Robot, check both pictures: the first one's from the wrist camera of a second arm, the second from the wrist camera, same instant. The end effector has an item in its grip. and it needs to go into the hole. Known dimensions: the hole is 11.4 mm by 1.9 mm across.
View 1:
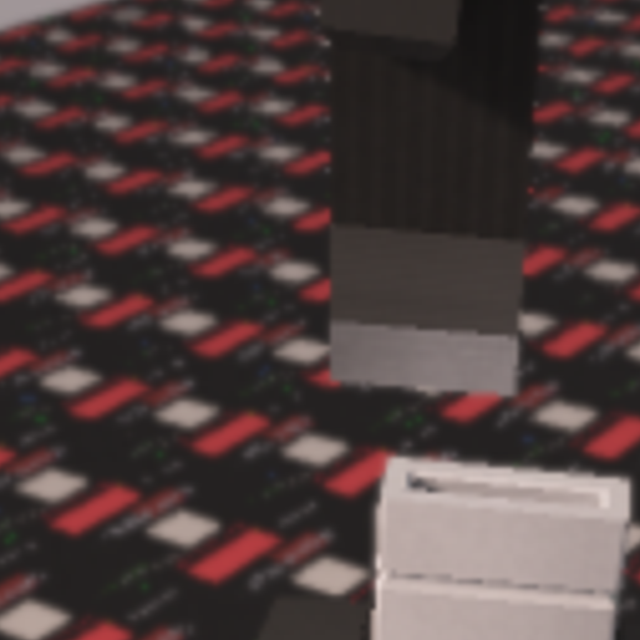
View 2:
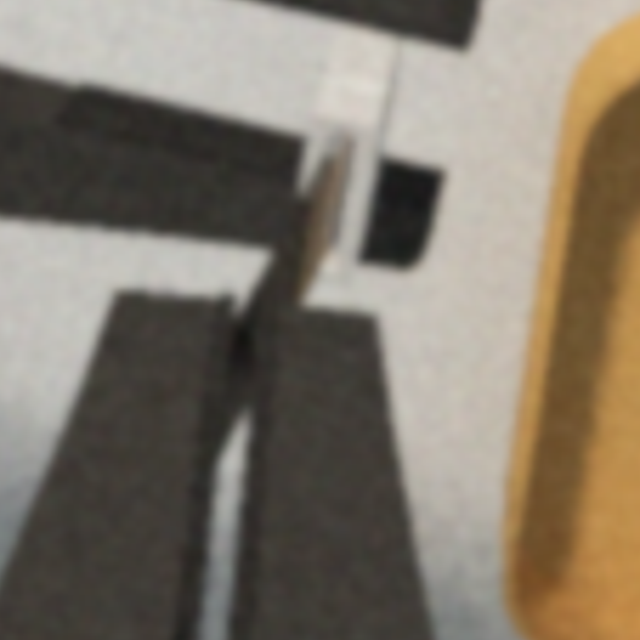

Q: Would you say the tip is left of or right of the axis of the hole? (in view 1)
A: Left

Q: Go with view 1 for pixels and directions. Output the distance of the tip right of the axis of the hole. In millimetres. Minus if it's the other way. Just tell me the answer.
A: -5.3

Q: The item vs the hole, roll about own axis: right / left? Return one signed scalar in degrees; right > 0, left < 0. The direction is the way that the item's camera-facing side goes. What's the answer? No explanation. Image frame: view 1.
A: 0

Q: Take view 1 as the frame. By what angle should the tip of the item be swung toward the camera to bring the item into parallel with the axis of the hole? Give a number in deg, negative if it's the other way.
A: 7

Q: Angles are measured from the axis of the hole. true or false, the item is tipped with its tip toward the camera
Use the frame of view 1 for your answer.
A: false

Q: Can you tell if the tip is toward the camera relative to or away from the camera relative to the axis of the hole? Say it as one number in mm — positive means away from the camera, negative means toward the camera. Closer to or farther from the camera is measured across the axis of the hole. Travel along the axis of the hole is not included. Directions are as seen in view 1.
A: 0.4
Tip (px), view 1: (424,384)
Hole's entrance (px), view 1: (507,488)
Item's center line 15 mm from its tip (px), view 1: (431,145)
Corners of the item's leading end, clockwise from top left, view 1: (333,372), (515,387), (514,396), (331,381)
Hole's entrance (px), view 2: (332,204)
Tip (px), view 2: (334,191)
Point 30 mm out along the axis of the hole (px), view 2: (264,464)
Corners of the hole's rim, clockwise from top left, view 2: (330,138), (355,143), (333,267), (309,262)
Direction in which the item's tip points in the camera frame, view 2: [0.19, -0.48, 0.85]
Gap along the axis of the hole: 6.2 mm
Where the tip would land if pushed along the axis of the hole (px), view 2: (345,145)
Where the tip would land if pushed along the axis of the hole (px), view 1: (418,478)
